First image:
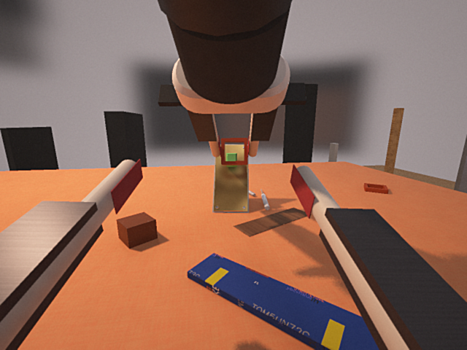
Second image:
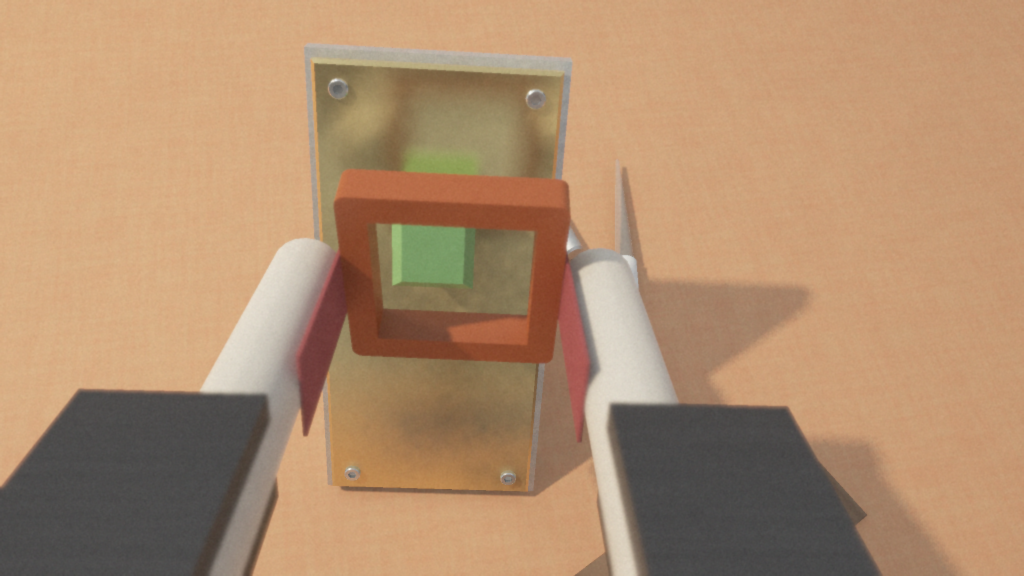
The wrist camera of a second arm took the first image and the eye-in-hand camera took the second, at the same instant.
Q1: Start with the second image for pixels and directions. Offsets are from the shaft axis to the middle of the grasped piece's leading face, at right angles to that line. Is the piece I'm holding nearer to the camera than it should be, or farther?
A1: It's nearer than it should be.
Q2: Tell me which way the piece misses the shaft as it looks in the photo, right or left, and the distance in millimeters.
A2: Right, 4.3 millimeters
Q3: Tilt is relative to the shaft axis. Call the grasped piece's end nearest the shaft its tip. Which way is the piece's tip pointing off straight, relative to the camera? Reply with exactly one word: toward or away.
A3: toward
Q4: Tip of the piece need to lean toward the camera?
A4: No
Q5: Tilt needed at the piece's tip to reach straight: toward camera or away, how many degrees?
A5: Away, 17°
